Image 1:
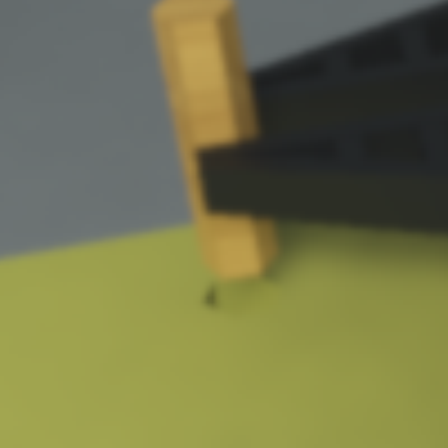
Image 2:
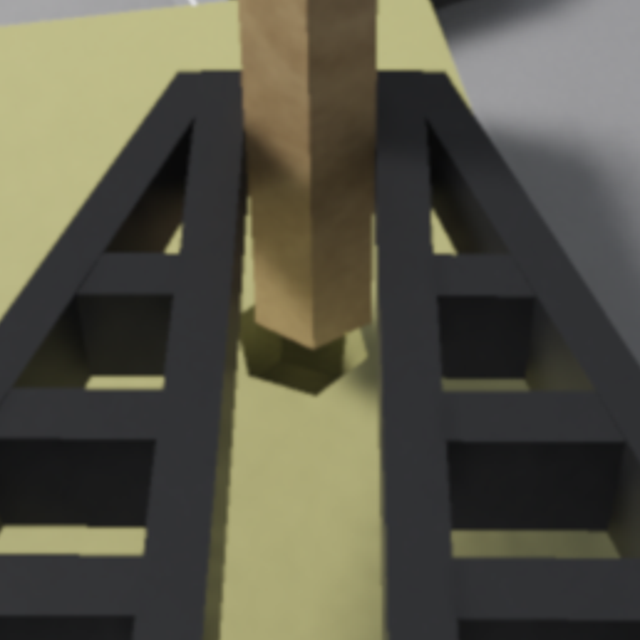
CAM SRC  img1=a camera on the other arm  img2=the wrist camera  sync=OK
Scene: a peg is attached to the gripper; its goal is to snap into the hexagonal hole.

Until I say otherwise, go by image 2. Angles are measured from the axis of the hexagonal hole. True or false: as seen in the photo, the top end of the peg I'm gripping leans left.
True

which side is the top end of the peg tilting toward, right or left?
left

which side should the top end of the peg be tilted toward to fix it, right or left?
right

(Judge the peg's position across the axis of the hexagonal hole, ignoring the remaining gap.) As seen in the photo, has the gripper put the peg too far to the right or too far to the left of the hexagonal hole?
It has put it too far to the right.

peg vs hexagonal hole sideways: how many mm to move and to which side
1 mm, left

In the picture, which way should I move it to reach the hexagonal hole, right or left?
left

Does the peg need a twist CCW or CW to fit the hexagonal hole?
It needs a 14° twist CCW.

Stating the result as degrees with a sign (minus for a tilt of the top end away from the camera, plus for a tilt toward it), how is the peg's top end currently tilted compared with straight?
-5°

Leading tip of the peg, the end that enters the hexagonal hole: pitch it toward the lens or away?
Away

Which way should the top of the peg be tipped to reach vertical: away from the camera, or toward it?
toward
